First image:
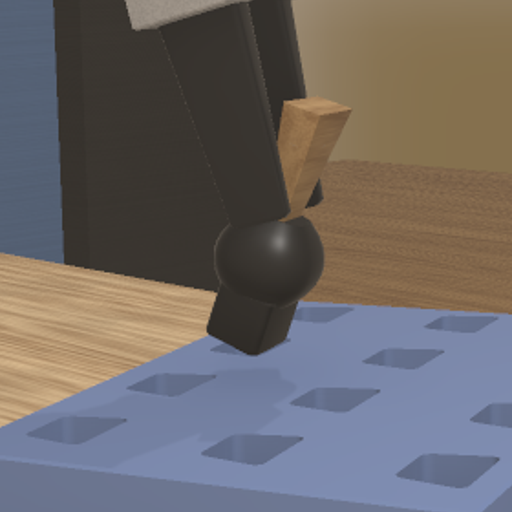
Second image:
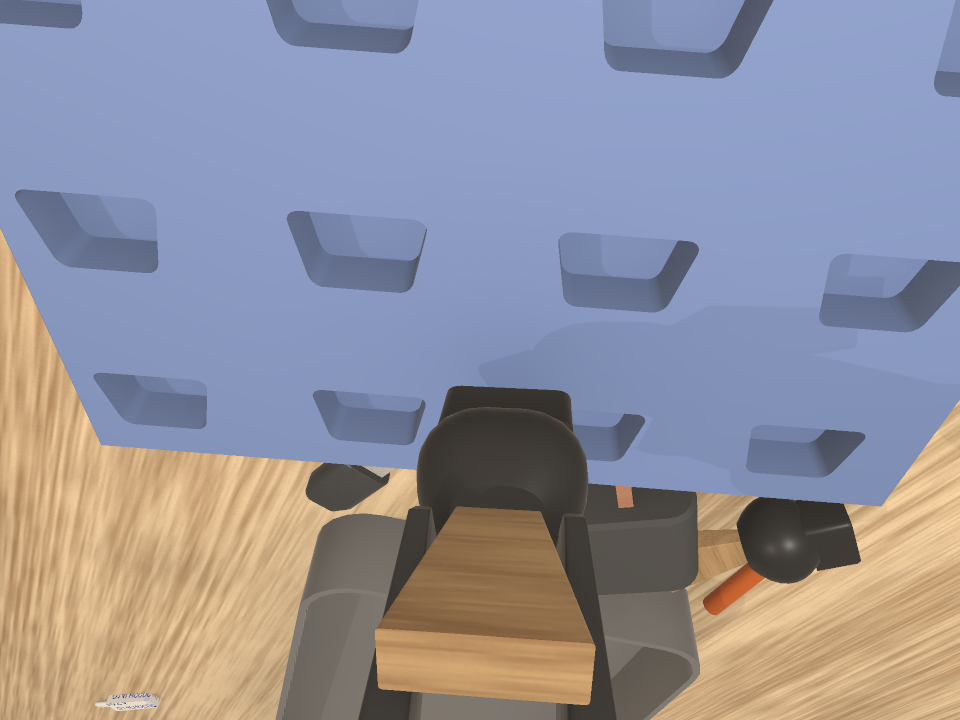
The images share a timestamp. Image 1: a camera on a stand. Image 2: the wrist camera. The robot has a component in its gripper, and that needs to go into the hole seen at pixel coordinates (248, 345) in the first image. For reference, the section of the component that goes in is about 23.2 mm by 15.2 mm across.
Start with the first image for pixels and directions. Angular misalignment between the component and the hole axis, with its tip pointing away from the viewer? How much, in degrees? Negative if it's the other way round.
6
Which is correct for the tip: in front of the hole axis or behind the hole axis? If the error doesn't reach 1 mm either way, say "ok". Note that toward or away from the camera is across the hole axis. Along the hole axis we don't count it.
In front
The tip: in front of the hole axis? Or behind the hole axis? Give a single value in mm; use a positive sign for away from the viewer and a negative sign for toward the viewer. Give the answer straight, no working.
-30.8
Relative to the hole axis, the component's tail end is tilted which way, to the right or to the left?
Right
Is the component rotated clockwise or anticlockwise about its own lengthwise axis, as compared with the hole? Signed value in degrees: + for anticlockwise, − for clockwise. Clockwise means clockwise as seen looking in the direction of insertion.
4
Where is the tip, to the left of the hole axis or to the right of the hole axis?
Left
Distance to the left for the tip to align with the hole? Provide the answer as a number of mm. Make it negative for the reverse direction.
-1.2
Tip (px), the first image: [243, 337]
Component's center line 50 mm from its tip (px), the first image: [306, 144]
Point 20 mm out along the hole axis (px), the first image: [246, 270]
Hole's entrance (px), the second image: [370, 419]
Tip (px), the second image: [507, 421]
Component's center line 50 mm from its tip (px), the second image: [489, 607]
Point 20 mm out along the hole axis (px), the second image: [353, 495]
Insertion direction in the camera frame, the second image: [0.05, -0.67, 0.74]
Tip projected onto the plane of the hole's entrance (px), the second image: [508, 390]
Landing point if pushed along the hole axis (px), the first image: [244, 372]
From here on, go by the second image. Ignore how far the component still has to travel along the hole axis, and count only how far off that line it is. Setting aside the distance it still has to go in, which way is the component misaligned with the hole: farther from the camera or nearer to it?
Nearer
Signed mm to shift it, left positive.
27.4 mm
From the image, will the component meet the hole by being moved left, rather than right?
Yes
